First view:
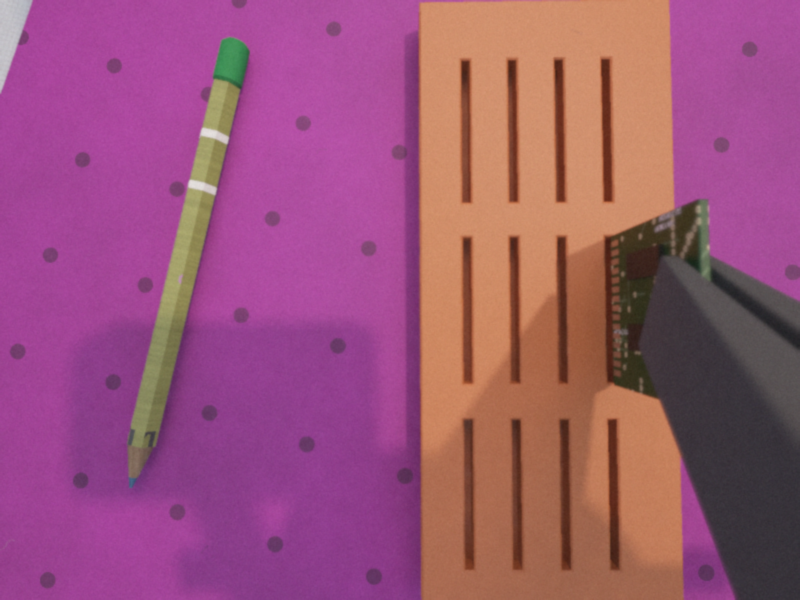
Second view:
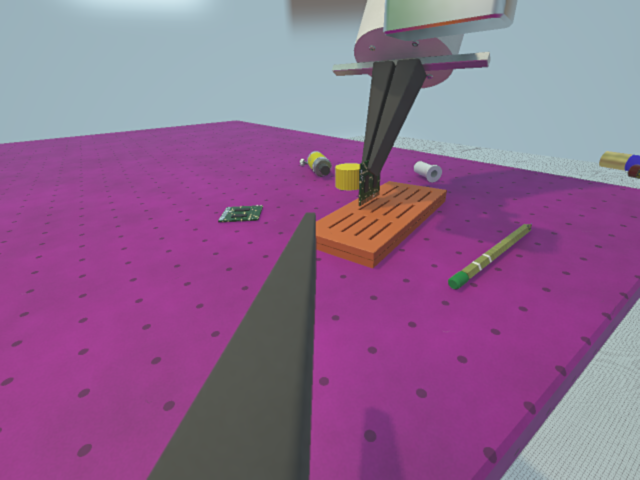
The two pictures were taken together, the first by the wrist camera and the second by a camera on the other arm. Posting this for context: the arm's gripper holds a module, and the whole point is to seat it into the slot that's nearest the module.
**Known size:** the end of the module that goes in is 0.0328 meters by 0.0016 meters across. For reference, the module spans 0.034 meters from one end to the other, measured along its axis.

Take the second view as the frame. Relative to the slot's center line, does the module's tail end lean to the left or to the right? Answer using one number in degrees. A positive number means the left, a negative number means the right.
-0.1
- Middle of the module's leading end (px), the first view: [615, 310]
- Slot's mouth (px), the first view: [610, 309]
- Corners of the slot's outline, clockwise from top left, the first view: [604, 236], [614, 236], [616, 383], [607, 383]
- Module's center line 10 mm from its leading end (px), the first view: [635, 309]
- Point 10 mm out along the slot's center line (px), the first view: [630, 308]
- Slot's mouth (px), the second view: [369, 203]
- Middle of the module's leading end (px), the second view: [369, 200]
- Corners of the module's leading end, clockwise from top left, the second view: [358, 206], [377, 194], [379, 195], [360, 206]
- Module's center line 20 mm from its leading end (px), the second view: [370, 176]
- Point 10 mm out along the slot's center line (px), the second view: [369, 191]
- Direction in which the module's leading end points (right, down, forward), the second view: [0.04, 0.89, 0.46]
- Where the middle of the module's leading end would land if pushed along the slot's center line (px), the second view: [369, 203]
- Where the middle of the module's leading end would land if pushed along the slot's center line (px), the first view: [610, 310]
